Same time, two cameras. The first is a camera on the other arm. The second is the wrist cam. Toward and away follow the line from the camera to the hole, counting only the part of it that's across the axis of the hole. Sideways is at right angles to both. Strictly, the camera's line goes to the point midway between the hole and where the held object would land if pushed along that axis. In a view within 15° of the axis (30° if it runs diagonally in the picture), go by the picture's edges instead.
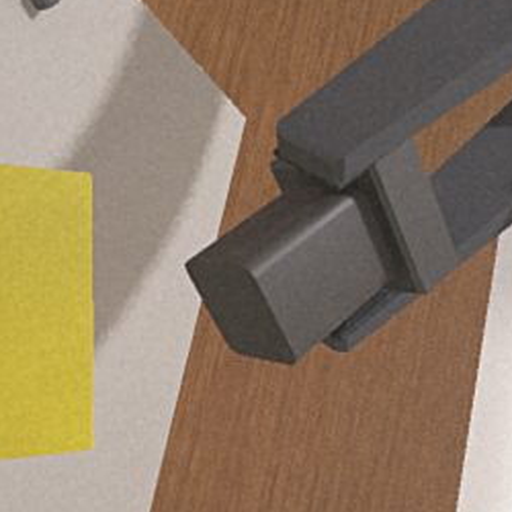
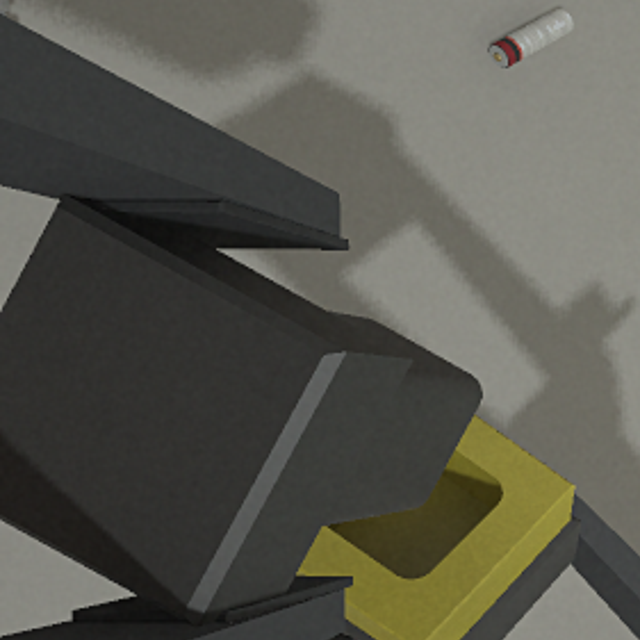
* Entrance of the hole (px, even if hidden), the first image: (51, 312)
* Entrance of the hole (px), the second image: (410, 498)
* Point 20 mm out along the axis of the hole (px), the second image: (396, 447)
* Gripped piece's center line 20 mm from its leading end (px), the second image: (279, 413)
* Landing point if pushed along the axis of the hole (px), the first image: (51, 312)
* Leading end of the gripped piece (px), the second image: (387, 414)
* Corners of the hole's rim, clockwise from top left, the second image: (299, 507), (406, 415), (512, 490), (414, 588)
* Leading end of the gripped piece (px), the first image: (239, 312)
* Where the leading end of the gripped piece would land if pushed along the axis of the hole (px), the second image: (409, 497)
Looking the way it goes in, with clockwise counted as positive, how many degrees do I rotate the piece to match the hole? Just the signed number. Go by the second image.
+6
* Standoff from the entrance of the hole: 30 mm
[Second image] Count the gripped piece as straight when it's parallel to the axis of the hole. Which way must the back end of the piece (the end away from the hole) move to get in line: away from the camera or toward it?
Away from the camera
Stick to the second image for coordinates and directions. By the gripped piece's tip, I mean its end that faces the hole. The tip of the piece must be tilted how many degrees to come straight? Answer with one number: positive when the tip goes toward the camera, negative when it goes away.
+19°
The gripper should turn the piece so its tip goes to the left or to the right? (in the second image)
So the tip goes to the left.
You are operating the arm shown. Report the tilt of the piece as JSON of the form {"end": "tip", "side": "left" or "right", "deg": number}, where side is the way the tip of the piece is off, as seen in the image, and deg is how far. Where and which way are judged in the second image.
{"end": "tip", "side": "right", "deg": 29}
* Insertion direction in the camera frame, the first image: [-0.77, 0.01, -0.63]
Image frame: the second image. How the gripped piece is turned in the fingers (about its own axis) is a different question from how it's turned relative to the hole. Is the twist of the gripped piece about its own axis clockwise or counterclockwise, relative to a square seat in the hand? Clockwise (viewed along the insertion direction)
Clockwise
